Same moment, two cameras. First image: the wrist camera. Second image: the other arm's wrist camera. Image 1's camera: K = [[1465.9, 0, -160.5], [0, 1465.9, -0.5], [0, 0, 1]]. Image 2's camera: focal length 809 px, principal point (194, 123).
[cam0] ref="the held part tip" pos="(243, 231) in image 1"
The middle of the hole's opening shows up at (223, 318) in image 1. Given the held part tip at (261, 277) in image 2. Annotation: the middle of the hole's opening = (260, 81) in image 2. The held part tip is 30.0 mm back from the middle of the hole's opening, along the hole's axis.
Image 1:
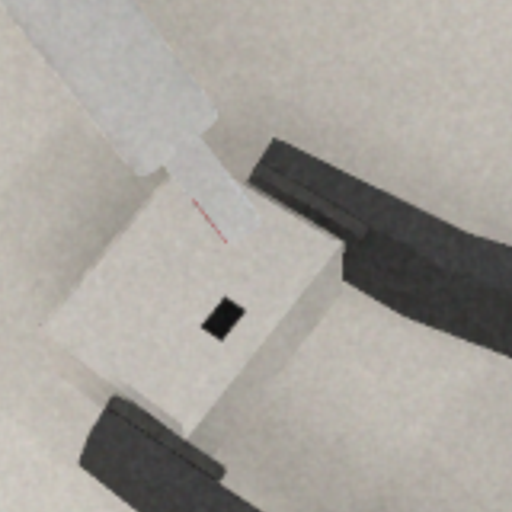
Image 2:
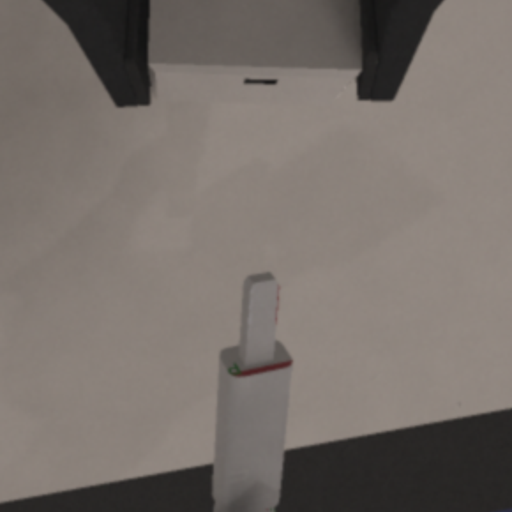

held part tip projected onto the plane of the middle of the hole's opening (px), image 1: (255, 341)
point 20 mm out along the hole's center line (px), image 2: (259, 209)
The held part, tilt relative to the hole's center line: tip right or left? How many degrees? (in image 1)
25 deg right
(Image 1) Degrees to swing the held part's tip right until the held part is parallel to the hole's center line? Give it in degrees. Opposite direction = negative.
-25
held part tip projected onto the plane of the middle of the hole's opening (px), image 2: (264, 74)
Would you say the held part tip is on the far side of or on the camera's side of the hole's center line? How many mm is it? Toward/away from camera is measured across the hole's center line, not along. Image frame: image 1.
3 mm to the camera's side
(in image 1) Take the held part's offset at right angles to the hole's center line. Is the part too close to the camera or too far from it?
Too close
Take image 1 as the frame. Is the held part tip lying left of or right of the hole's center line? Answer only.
right
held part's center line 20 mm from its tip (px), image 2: (253, 386)
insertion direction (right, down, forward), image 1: [0.26, 0.57, 0.78]
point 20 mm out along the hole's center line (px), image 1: (213, 247)
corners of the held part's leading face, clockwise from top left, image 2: (248, 275), (270, 271), (275, 279), (253, 283)
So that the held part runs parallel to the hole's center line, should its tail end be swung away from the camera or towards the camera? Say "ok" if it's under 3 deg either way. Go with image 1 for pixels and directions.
towards
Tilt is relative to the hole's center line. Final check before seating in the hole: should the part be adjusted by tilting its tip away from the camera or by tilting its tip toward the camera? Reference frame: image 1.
It should be adjusted by tilting its tip 24° away from the camera.
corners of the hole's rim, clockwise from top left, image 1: (225, 295), (247, 310), (221, 342), (199, 326)
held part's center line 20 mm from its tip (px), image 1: (140, 97)
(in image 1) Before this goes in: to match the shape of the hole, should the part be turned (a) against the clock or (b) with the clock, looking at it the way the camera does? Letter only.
a
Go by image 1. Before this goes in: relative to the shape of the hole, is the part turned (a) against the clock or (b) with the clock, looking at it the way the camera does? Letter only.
b
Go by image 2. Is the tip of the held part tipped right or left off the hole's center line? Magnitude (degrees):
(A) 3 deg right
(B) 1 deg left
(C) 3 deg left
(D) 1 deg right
A
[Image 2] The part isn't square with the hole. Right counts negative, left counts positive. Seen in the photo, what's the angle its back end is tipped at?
3°
